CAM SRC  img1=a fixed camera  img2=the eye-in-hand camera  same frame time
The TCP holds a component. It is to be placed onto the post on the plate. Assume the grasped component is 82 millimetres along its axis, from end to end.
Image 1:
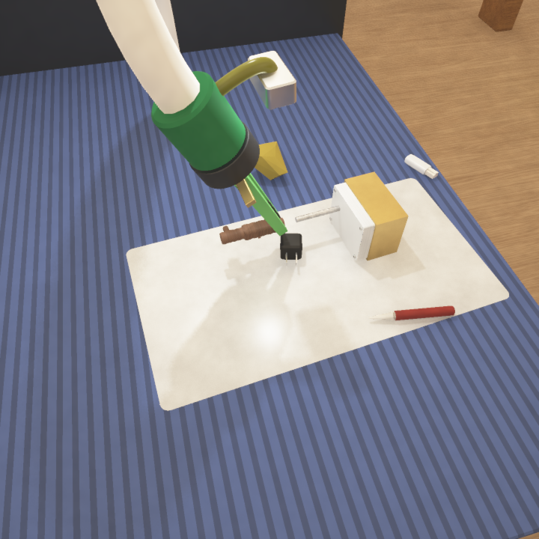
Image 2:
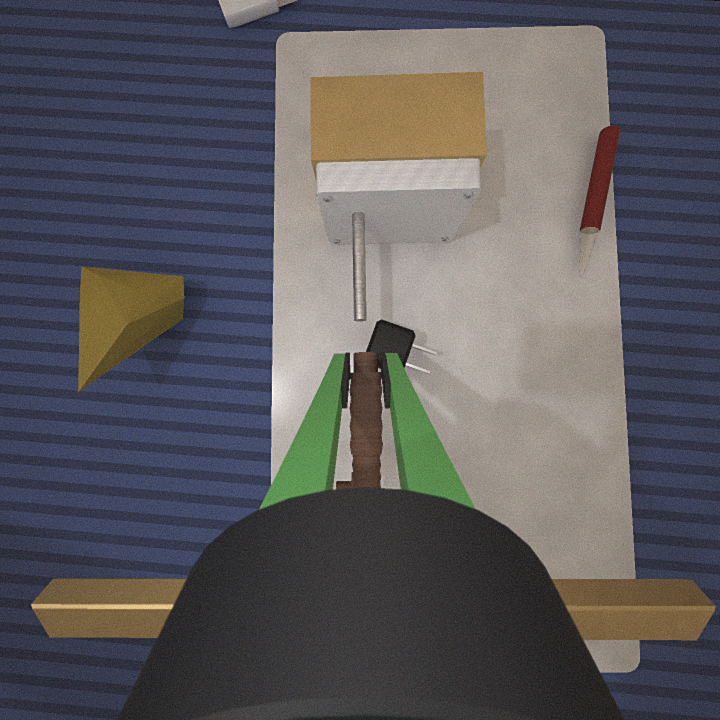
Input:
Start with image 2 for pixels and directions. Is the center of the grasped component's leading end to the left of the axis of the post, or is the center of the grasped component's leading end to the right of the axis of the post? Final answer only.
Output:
Right
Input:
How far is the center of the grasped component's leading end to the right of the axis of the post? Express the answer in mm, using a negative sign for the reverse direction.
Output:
2.6
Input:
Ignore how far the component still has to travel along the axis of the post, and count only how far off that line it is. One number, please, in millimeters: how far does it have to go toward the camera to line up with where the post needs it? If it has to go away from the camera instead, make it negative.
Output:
-4.5 mm
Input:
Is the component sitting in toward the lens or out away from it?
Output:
in
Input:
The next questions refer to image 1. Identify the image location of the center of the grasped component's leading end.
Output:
(283, 222)
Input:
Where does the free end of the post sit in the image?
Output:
(296, 219)
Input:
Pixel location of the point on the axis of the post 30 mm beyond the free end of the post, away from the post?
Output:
(274, 225)
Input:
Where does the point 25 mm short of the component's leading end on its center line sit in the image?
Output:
(264, 227)
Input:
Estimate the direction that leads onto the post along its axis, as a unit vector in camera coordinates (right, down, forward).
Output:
[0.94, -0.27, 0.22]
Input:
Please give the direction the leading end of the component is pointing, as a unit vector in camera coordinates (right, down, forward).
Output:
[0.94, -0.27, 0.21]
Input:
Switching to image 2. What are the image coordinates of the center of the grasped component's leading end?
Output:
(365, 353)
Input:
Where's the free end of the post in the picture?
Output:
(360, 320)
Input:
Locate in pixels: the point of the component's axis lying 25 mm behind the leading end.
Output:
(365, 399)
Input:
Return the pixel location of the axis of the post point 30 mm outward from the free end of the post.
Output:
(361, 373)
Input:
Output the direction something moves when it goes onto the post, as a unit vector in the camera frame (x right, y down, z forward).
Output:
[-0.02, -1.00, 0.07]
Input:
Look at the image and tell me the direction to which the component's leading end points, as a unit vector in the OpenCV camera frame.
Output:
[-0.01, -1.00, 0.07]
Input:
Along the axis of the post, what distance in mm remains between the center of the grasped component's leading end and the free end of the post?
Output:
18.9 mm
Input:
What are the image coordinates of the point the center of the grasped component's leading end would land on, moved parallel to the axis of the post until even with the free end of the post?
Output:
(364, 318)
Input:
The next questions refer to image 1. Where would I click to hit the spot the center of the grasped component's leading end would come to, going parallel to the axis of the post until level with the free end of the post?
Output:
(297, 218)
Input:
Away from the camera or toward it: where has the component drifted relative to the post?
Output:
Toward it
